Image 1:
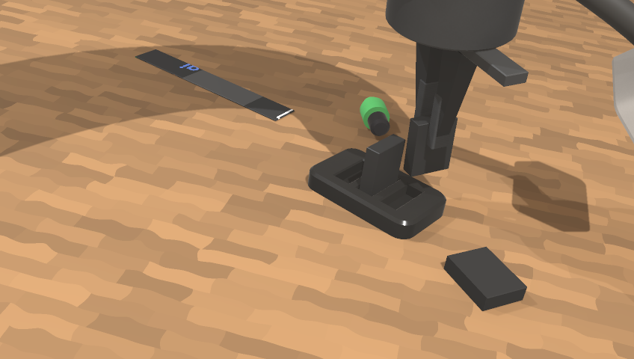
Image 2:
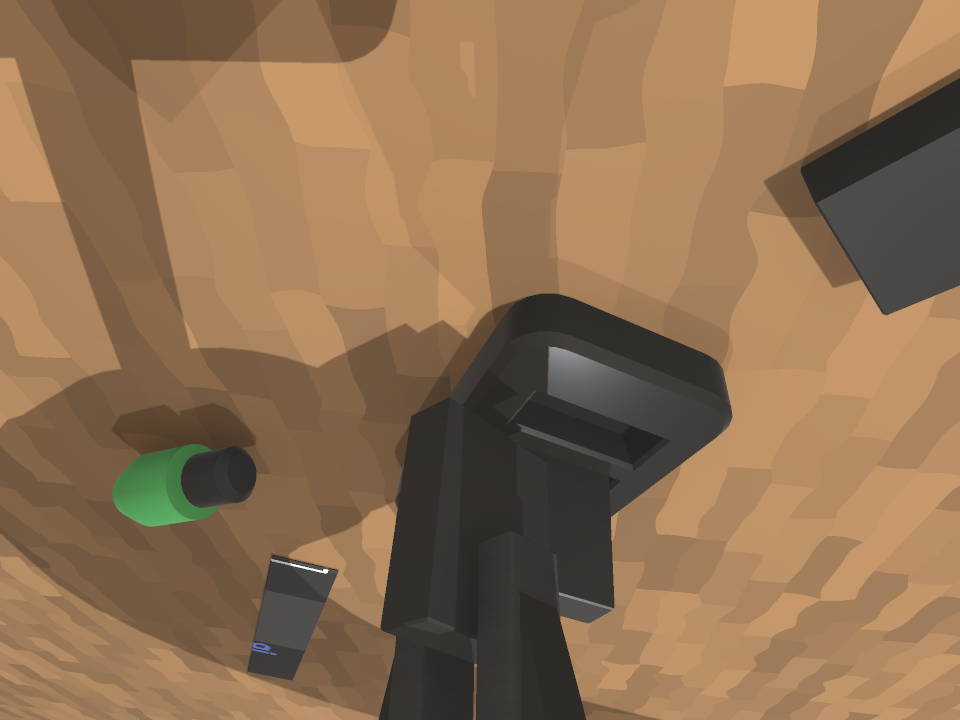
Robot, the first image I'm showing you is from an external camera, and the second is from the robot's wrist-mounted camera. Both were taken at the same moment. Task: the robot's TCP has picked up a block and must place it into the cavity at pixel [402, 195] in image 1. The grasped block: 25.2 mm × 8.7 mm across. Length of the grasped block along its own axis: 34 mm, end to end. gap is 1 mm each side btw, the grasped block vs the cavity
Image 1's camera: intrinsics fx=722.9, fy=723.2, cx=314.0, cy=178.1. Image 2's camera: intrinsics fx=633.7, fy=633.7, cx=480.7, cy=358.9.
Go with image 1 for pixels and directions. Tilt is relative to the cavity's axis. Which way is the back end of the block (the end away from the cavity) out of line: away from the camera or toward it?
Toward it

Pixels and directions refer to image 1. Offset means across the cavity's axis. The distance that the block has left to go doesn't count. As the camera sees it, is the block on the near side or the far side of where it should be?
the far side

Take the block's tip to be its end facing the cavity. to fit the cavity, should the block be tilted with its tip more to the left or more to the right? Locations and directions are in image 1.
left

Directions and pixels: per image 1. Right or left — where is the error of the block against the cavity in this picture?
Right

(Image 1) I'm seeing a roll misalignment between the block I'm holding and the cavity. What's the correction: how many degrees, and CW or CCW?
24.8° CCW

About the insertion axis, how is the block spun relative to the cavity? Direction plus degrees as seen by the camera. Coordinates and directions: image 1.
CW 24.8°

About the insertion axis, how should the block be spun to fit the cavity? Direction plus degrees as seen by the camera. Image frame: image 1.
CCW 24.8°
